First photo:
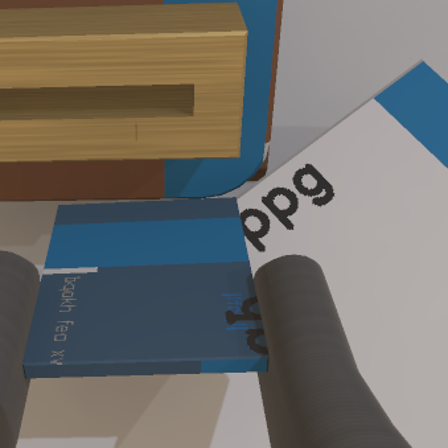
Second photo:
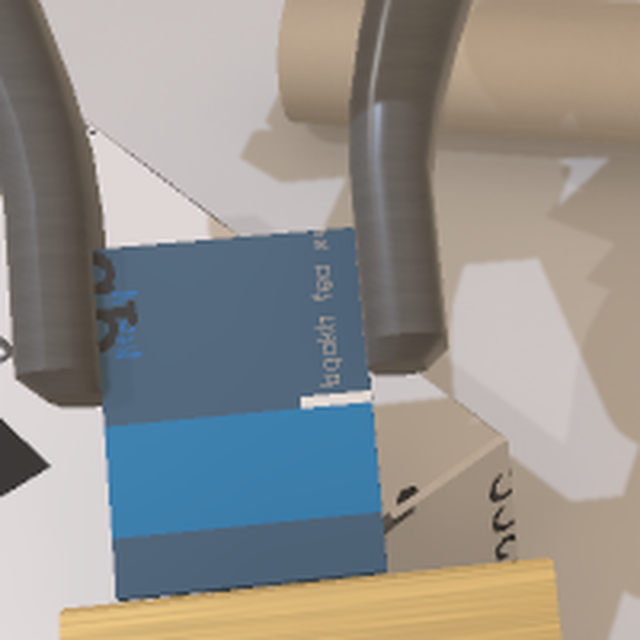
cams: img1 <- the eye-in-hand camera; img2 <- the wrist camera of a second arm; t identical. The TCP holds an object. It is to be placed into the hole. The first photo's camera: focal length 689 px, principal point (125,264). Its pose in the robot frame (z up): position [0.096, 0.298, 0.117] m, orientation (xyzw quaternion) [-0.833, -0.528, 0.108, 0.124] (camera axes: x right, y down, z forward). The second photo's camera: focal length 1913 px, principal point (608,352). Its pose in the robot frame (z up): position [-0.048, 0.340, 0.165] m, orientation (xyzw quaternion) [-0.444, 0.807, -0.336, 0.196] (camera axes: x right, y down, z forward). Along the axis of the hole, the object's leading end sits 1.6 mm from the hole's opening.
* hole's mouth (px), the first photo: (89,102)
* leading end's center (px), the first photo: (146,207)
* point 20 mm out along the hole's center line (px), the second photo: (298,351)
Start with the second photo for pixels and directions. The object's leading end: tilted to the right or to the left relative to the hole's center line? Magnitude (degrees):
0 deg
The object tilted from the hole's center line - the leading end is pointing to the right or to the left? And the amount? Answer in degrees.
0 deg
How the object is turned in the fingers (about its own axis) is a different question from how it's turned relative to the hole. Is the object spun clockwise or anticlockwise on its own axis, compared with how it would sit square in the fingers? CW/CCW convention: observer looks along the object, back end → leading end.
anticlockwise
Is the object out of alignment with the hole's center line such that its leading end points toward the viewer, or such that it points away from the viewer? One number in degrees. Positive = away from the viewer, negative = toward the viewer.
1
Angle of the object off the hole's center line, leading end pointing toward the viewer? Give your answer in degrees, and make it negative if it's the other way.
-1
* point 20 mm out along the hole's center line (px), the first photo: (75,178)
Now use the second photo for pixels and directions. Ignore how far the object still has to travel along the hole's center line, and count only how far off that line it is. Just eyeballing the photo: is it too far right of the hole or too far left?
It's too far left.
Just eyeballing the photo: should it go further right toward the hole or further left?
It should go further right.
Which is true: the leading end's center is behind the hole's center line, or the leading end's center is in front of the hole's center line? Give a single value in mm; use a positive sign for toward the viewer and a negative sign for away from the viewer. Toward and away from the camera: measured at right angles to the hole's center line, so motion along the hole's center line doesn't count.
-15.1
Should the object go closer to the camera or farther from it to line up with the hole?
Closer
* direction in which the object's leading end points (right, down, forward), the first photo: [0.03, -0.56, 0.83]
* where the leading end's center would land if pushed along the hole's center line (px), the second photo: (255,605)
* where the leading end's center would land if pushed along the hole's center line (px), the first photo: (147,201)
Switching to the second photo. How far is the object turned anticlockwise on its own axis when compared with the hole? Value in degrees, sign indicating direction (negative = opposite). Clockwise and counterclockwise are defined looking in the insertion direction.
2
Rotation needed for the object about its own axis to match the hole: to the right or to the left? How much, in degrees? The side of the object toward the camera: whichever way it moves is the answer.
2 deg left
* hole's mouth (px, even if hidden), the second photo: (317,588)
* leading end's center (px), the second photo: (254,587)
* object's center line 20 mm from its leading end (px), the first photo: (145,295)
